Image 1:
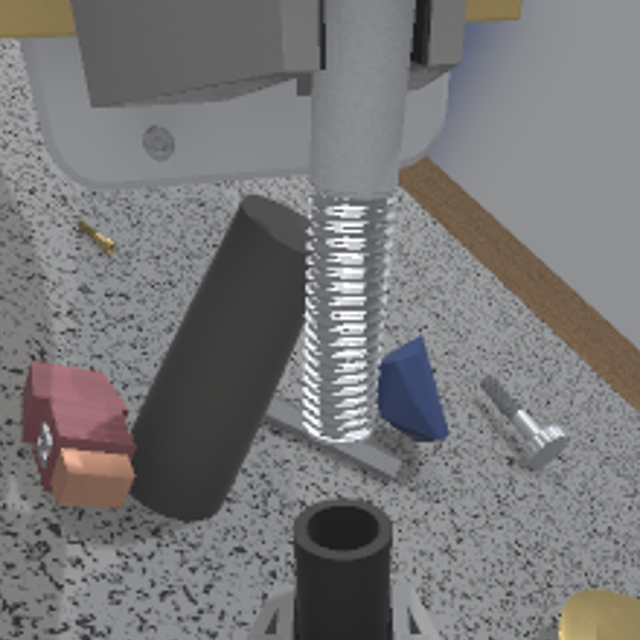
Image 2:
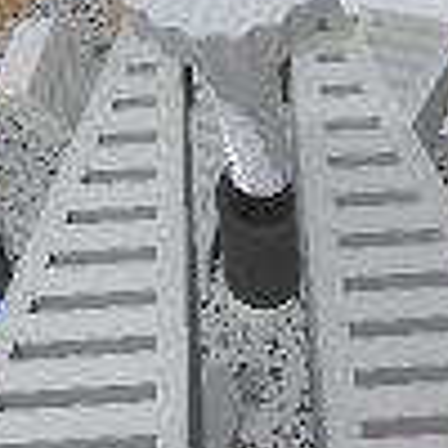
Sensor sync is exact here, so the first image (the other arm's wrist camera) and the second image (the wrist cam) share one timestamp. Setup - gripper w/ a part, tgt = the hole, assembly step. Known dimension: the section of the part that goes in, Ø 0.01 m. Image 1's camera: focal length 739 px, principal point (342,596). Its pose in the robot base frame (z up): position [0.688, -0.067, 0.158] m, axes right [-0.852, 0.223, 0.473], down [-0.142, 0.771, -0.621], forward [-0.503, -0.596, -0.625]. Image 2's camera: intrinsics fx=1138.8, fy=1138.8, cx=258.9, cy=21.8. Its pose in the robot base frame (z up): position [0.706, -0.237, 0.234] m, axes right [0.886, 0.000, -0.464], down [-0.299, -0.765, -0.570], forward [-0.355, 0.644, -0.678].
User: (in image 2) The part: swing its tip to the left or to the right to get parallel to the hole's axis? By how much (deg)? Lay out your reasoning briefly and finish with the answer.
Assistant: Tip at (262,165)
30 mm back along its center line: (244,68)
If it were straight, that would be at (260,66)
The difference has a component of 15.7 px to the left
At about 8.09 px/mm, that's 15.7 / 8.09 = 1.9 mm
Its tail end leans asin(1.9 / 30) = 4° that way, so its tip points to the right
Final answer: 4 deg left
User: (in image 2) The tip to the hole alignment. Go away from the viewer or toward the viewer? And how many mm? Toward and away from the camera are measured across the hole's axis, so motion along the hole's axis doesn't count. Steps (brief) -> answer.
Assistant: Image 2: tip at (262,165), hole at (262,194)
Image 1: tip at (337,429), hole at (342,527)
Let g be the gap along the axis, d the offset away from image 2's camera, and s the offset to the right in image 2
s ≈ 0.2 mm
In image 2 it looks 4.1 mm out along the axis: 0.38 g + 0.92 d = 4.1
In image 1 it looks 13.3 mm out along the axis: 0.79 g - 0.59 d - 0.15 s = 13.3
Solving: g = 15.4 mm, d = -1.9 mm
Final answer: 1.9 mm away
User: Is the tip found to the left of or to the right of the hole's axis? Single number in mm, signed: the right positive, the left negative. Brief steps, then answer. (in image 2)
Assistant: Tip at (262,165), hole at (262,194)
Gap along the axis ≈ 15.4 mm
Pushed straight in, it lands at (263,205)
Its miss has a component of 1.3 px to the right
Scale that way ≈ 6.32 px/mm
Offset = 1.3 / 6.32 = 0.2 mm
Final answer: 0.2
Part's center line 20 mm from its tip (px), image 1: (347,279)
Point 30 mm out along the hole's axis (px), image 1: (342,331)
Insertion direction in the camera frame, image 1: [0.00, 0.73, 0.68]
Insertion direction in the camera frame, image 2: [0.01, 0.52, 0.86]
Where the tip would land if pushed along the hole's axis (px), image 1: (338,519)
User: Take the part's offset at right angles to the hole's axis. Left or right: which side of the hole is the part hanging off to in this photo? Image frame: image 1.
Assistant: left
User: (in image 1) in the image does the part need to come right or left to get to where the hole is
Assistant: right
